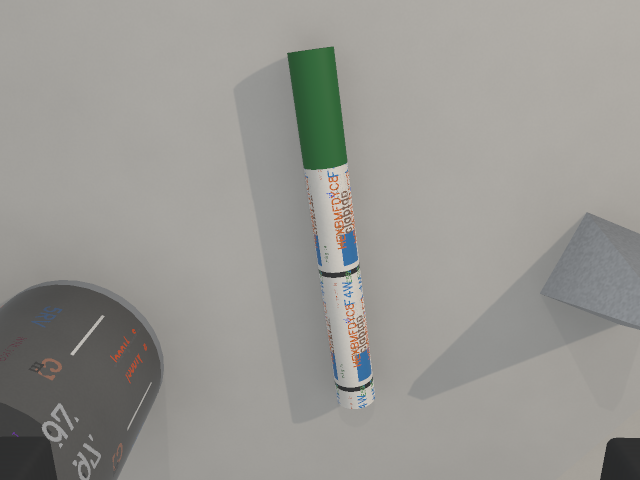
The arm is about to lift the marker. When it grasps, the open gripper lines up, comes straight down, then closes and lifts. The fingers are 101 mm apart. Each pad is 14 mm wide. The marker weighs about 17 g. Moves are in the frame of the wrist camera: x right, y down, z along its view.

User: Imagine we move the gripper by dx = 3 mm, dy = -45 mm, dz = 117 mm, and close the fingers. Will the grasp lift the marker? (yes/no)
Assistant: yes

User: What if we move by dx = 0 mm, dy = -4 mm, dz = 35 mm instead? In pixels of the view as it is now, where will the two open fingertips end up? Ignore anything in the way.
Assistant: [121, 400] and [530, 401]

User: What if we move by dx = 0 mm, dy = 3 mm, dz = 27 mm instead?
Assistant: [110, 439] and [543, 440]

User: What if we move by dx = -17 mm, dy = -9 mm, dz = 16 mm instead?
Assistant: [9, 402] and [482, 403]
